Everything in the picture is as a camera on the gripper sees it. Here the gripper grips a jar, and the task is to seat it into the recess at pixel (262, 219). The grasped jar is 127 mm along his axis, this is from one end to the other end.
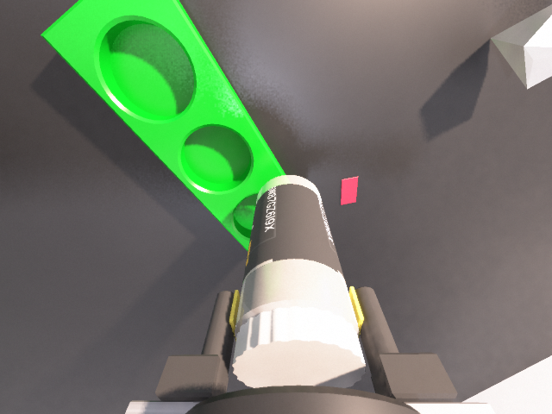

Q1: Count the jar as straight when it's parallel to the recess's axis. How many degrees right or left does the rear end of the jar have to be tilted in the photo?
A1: 10° right.
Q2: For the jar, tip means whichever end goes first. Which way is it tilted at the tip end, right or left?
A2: right
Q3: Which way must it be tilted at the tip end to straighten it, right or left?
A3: left
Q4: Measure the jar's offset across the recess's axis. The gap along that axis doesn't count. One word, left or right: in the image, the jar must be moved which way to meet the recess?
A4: left
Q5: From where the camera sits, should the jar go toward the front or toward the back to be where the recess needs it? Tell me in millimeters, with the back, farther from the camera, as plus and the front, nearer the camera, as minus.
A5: +23 mm
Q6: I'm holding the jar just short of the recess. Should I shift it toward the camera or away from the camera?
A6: I should shift it away from the camera.
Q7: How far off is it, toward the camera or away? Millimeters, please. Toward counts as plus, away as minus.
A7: +23 mm
